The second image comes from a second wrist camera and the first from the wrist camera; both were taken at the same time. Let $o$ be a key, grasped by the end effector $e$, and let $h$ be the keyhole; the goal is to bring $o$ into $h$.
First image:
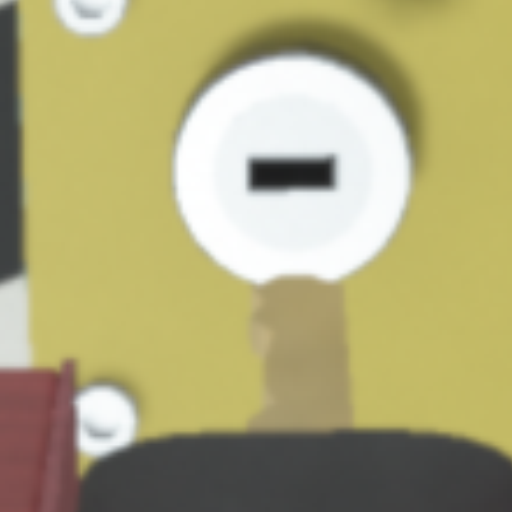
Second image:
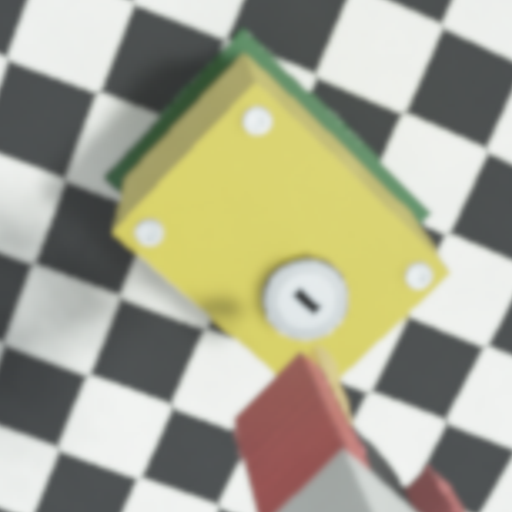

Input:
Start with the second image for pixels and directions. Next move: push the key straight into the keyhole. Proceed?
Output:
Yes. It's lined up and straight, so slide it straight in.
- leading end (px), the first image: (295, 287)
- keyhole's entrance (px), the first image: (292, 173)
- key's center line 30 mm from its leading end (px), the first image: (300, 446)
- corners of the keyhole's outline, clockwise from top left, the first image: (245, 155), (337, 154), (338, 191), (246, 192)
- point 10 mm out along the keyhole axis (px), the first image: (292, 210)
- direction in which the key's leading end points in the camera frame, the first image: [0.03, -0.10, 1.00]
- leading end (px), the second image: (321, 353)
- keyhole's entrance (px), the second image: (306, 301)
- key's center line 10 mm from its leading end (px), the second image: (326, 374)
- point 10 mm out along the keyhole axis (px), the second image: (311, 317)
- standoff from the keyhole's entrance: 28.9 mm
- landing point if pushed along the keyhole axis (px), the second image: (306, 301)
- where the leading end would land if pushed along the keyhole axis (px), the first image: (292, 172)
